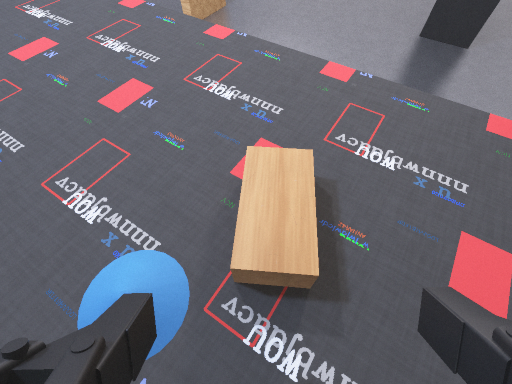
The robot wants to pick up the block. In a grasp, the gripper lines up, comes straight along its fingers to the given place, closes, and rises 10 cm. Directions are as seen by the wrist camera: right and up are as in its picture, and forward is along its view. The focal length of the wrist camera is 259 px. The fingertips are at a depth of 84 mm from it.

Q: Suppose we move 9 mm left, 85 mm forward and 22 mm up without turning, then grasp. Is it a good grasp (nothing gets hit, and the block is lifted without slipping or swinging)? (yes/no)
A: yes

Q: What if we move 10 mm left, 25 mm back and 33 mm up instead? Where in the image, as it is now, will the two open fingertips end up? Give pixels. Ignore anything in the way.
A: (65, 224) and (445, 217)

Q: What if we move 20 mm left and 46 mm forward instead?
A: (151, 271) and (322, 267)
